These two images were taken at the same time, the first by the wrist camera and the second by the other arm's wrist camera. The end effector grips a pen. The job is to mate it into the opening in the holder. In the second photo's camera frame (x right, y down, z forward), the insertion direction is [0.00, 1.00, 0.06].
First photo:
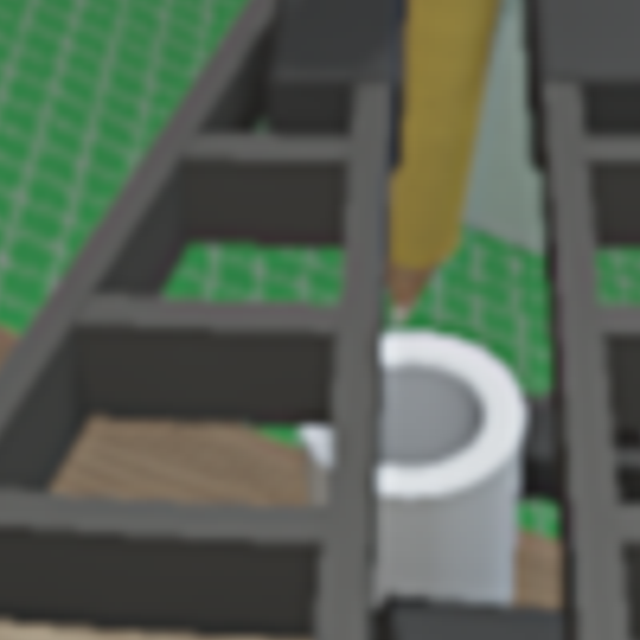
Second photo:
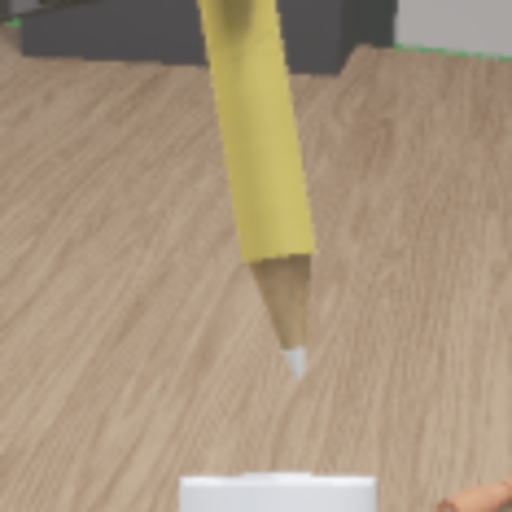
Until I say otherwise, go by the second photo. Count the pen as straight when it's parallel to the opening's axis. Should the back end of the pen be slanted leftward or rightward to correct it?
It should be slanted rightward.
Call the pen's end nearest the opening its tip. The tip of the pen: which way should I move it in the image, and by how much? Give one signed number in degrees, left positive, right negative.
9°
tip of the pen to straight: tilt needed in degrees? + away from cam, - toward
-4°
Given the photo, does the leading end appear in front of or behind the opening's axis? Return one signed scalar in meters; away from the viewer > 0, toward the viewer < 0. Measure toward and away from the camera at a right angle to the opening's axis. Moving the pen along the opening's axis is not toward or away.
0.0008
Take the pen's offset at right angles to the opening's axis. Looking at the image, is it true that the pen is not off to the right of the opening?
No
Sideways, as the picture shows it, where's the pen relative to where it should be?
Too far right
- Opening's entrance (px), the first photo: (411, 412)
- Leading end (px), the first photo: (400, 319)
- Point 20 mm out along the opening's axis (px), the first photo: (411, 281)
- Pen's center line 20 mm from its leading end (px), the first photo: (420, 198)
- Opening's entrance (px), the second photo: (278, 480)
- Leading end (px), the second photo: (298, 379)
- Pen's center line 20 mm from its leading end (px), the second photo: (272, 213)
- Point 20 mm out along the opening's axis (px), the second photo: (278, 312)
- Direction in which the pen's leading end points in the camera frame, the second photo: [0.16, 0.98, 0.13]
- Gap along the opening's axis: 0.0121 m
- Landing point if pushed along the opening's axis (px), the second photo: (298, 480)
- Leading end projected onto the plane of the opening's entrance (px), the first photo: (401, 396)
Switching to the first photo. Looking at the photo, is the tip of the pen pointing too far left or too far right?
It's pointing too far left.
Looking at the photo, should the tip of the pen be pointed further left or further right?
It should be pointed further right.
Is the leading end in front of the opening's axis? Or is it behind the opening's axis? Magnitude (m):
0.0024 m behind
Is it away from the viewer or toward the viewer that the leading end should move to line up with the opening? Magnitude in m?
0.0024 m toward
